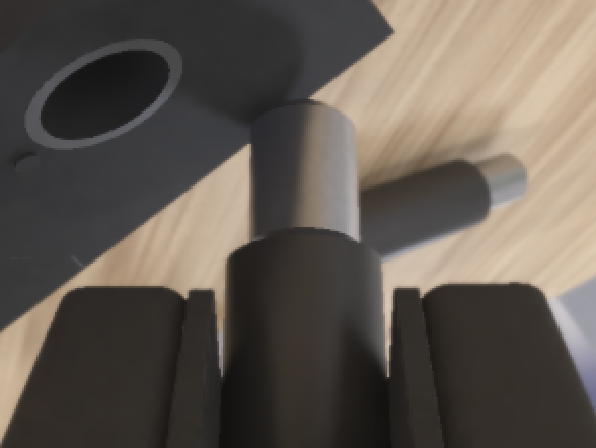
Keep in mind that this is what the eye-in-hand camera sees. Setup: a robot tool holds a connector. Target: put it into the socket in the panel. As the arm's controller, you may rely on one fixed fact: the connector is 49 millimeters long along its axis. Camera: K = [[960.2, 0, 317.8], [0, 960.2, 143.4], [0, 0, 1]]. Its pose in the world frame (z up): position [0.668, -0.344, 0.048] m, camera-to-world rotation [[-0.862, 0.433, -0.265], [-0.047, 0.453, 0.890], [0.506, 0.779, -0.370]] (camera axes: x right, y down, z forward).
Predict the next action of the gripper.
Swing the connector's tail end 29° right and 9° away from the camera, pivoting on its tip. Move the connector 12.4 mm left and 17.6 mm toward the camera. Then slide it straight in.
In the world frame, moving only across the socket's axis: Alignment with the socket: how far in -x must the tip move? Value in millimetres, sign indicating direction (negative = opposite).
-15.9
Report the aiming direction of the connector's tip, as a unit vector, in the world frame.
[-0.50, 0.03, -0.87]
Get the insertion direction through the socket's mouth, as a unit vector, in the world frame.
[0.00, 0.00, -1.00]
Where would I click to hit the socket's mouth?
(106, 95)
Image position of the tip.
(302, 117)
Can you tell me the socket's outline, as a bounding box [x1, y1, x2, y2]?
[39, 49, 169, 139]
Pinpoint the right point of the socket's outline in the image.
(166, 60)
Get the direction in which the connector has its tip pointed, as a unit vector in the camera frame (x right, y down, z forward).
[-0.01, -0.88, 0.48]
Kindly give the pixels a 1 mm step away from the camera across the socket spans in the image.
7.3
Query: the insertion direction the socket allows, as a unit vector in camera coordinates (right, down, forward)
[-0.51, -0.78, 0.37]
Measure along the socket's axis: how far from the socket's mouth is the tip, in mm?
1.8 mm
